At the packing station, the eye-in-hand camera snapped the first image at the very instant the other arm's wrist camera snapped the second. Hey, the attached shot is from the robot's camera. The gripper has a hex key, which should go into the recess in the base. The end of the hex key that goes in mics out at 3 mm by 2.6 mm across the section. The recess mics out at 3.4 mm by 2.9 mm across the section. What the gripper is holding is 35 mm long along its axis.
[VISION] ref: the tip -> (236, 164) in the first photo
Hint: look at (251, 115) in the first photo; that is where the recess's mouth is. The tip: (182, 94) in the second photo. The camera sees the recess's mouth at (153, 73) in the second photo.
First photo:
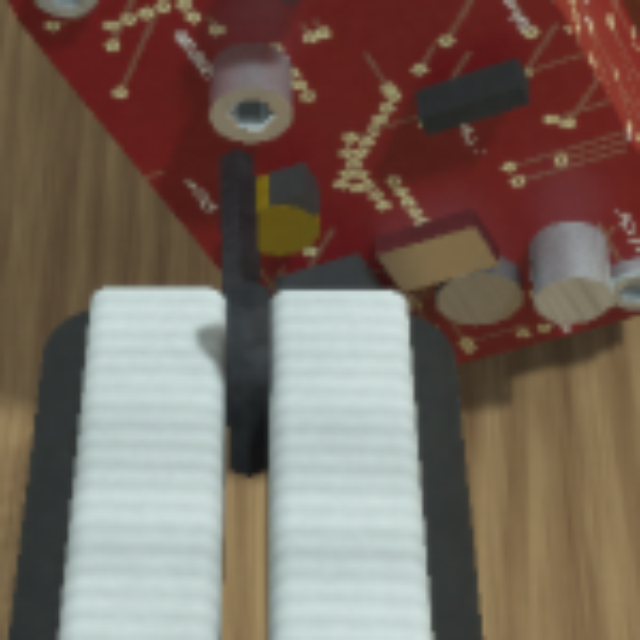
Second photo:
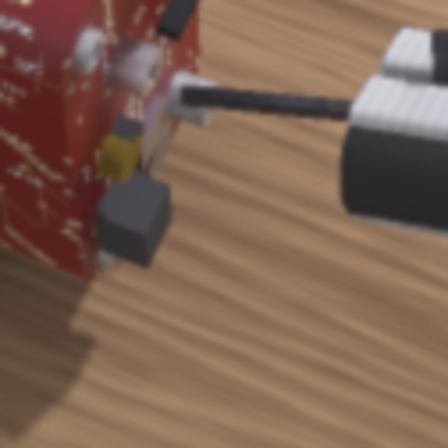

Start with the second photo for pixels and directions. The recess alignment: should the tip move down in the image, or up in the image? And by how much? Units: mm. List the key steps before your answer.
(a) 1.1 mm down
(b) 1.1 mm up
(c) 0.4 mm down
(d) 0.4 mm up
Tip at (182, 94), recess at (153, 73)
Gap along the axis ≈ 4.5 mm
Pushed straight in, it lands at (148, 81)
Its miss has a component of 9.0 px down in the image
Scale that way ≈ 8.34 px/mm
Offset = 9.0 / 8.34 = 1.1 mm
So: b

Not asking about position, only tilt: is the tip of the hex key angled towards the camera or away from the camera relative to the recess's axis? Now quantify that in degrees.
9 degrees away

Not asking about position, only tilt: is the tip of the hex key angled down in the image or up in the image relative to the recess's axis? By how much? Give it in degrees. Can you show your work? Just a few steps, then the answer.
Tip at (182, 94)
20 mm back along its center line: (340, 110)
If it were straight, that would be at (336, 154)
The difference has a component of 42.4 px up in the image
At about 8.51 px/mm, that's 42.4 / 8.51 = 5.0 mm
Its back end leans asin(5.0 / 20) = 14° that way, so its tip points down in the image
So: 14 degrees down
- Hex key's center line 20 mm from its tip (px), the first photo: (243, 322)
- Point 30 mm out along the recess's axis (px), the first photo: (252, 444)
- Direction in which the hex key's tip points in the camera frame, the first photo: [0.05, -0.58, 0.81]
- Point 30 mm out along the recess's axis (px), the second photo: (383, 162)
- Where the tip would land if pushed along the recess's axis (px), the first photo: (236, 119)

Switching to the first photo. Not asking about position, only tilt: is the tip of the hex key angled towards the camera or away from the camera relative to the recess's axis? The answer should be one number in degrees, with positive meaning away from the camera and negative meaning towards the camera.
17

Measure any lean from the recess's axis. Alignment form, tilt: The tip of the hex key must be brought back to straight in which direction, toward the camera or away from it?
The tip must be brought back 17° toward the camera.

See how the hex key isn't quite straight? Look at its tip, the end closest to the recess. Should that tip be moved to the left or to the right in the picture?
Right
